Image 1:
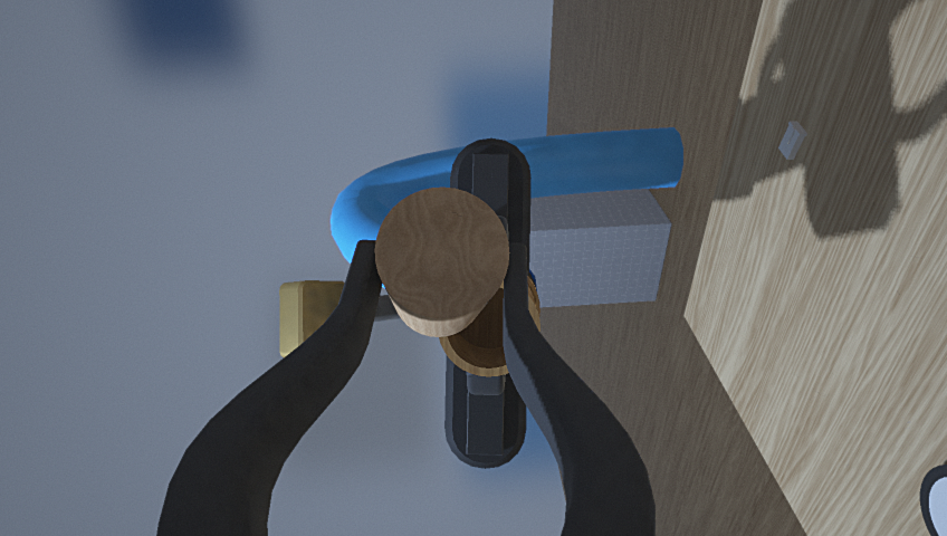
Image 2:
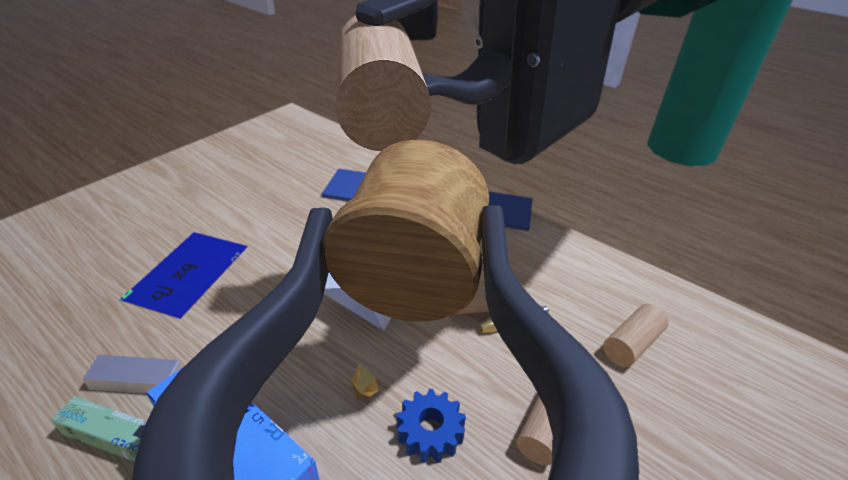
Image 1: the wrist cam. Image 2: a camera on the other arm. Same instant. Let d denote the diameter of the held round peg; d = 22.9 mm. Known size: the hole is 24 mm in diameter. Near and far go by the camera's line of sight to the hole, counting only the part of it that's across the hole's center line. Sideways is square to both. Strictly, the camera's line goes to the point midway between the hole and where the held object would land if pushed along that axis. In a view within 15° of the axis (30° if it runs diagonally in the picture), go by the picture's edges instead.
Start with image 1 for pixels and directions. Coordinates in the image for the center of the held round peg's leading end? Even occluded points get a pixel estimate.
(438, 291)

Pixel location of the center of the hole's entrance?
(488, 327)

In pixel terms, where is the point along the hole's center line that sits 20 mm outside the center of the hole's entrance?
(487, 350)

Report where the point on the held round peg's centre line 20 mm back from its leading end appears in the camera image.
(439, 278)

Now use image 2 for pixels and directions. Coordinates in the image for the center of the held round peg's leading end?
(383, 108)

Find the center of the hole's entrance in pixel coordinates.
(426, 193)

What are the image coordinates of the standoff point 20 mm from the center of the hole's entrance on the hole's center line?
(444, 146)

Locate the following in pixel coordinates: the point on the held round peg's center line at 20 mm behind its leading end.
(379, 79)

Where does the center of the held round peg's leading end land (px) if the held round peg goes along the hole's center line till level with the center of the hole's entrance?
(364, 141)

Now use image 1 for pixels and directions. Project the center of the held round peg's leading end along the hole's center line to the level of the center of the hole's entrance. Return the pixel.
(443, 280)

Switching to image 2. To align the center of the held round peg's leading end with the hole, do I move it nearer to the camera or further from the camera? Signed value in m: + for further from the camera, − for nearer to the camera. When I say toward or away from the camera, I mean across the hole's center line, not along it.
0.0060

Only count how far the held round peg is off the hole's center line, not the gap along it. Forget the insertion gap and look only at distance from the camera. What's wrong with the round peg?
Too close to the camera.

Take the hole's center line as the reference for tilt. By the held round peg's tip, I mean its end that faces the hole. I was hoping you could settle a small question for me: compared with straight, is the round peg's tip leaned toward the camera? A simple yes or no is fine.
Yes

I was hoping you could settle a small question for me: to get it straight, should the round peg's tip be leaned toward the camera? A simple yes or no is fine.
No

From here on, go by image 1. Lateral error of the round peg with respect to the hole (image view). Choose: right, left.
Left

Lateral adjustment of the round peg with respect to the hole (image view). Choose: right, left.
Right
